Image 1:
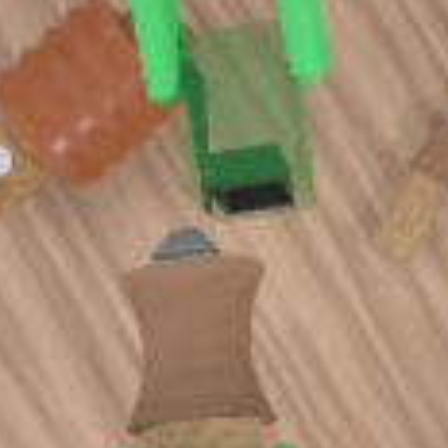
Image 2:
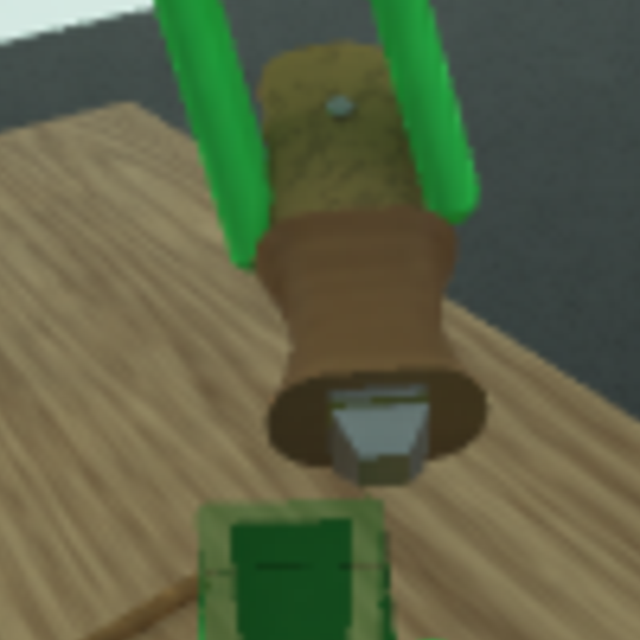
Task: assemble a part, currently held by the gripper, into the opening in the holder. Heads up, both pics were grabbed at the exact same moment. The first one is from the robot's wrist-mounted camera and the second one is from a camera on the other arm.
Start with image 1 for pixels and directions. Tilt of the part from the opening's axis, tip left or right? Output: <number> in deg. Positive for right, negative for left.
-1
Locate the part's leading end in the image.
[188, 234]
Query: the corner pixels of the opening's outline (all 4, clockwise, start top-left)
[211, 192], [279, 181], [294, 204], [229, 214]
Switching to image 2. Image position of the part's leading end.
[384, 471]
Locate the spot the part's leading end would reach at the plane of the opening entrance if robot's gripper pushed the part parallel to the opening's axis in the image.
[389, 521]
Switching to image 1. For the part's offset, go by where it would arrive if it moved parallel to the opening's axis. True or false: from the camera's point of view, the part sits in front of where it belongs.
True
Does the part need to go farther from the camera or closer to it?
Farther from the camera, by 2.4 mm.
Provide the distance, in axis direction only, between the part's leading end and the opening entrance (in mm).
5.6
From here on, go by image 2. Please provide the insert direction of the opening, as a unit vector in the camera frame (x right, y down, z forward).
[0.03, 0.74, -0.67]
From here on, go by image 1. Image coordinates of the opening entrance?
[253, 198]
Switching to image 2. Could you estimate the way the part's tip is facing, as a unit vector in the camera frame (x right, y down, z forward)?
[0.05, 0.76, -0.64]
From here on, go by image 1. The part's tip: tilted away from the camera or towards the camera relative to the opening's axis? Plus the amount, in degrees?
2 deg away
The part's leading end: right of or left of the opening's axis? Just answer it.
Left
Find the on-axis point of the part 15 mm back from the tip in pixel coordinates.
[196, 339]
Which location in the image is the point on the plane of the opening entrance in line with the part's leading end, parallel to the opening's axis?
[187, 196]
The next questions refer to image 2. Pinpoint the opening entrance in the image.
[291, 558]
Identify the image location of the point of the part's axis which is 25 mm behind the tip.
[358, 269]
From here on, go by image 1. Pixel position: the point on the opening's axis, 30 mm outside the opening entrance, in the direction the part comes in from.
[268, 408]
